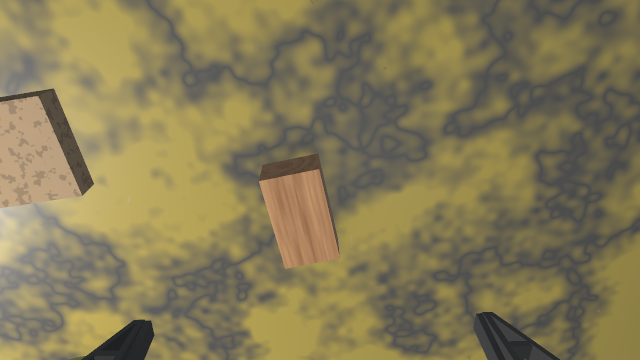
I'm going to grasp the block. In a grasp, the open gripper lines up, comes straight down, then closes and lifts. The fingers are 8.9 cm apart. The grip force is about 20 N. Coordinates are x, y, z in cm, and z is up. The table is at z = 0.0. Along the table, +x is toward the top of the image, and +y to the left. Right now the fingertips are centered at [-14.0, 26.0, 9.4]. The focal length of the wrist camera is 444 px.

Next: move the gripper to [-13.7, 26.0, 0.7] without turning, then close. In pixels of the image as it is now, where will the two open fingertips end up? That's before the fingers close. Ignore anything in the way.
[214, 179] and [411, 175]

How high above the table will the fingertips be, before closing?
0.7 cm

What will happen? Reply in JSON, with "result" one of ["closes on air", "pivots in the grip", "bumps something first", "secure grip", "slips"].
{"result": "secure grip"}

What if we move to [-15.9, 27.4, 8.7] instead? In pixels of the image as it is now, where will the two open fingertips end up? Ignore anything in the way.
[128, 356] and [414, 350]

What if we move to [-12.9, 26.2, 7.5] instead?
[160, 253] and [452, 247]

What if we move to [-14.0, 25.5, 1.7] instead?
[223, 195] and [428, 192]

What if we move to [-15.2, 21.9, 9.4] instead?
[305, 356] and [609, 349]

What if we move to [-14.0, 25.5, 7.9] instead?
[187, 291] and [475, 285]
